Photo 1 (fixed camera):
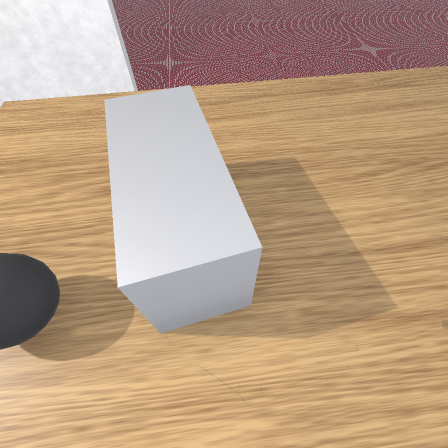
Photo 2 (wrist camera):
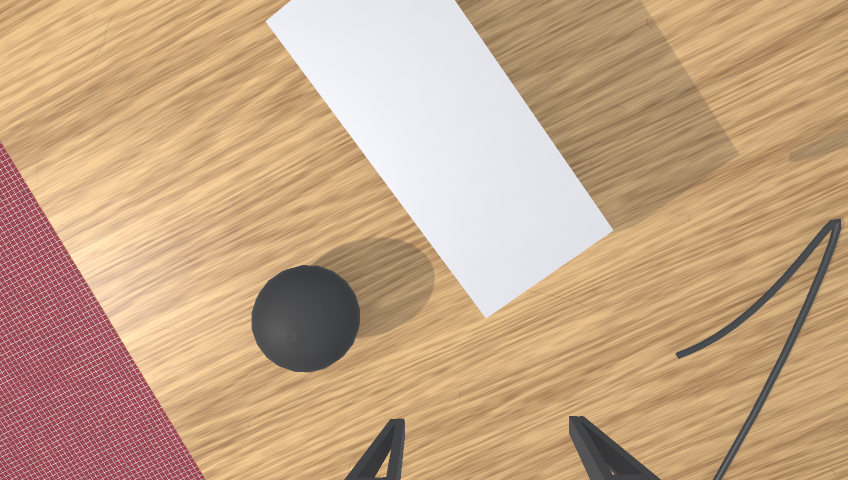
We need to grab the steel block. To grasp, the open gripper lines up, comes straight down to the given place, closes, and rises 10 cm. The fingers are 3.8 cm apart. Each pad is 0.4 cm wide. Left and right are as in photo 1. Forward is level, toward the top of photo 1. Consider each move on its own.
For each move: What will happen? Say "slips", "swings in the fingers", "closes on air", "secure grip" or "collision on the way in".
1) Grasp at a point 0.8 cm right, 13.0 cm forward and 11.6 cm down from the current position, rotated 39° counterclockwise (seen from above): collision on the way in
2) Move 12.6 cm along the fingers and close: slips
